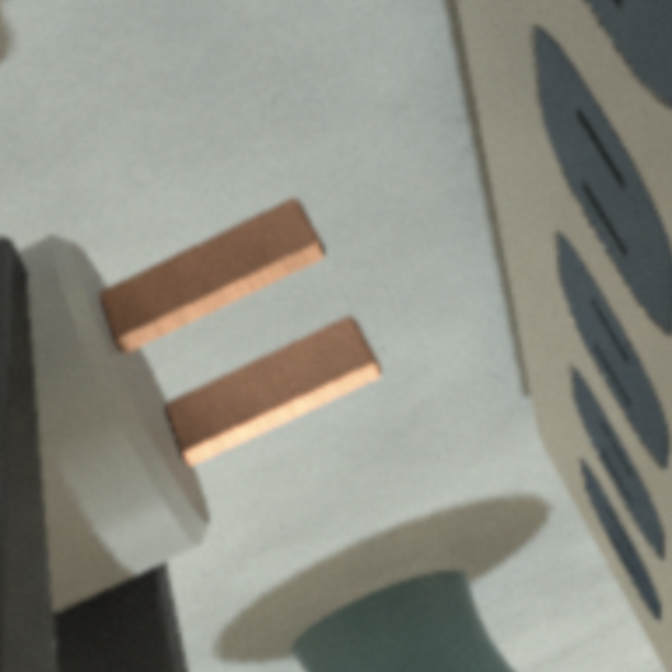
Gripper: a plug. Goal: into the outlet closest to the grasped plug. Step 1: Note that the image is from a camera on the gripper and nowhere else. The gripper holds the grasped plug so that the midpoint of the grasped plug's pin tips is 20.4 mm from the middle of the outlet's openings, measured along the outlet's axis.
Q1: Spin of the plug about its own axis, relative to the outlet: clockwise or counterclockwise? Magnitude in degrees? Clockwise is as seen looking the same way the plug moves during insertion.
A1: 28° counterclockwise
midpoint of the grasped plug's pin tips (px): (341, 285)
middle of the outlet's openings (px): (602, 184)
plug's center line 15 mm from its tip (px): (162, 371)
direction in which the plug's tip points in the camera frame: [0.89, -0.44, -0.13]
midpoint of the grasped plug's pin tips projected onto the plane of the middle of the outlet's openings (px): (593, 165)
